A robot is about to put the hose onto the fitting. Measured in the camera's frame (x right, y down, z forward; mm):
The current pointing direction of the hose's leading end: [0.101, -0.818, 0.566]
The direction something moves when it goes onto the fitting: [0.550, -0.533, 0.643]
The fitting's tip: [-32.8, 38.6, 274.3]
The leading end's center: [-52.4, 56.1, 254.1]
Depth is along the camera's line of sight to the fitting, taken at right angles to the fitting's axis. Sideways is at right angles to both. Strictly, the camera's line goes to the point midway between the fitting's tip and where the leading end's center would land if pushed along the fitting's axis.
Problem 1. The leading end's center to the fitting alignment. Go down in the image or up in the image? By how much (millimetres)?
1.1 mm down
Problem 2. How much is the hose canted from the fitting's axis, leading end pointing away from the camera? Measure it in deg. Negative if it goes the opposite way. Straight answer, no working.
1
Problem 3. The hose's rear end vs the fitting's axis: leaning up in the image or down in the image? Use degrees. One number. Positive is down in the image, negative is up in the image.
31
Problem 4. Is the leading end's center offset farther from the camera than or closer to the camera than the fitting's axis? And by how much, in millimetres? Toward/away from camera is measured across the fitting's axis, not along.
1.4 mm farther
